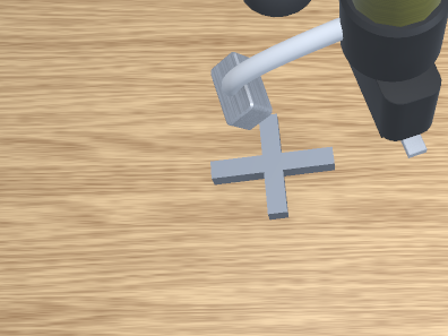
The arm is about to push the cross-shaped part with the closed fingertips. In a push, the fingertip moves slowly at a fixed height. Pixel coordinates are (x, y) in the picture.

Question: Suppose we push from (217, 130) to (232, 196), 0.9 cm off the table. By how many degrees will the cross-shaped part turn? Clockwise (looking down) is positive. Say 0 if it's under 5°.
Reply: -37
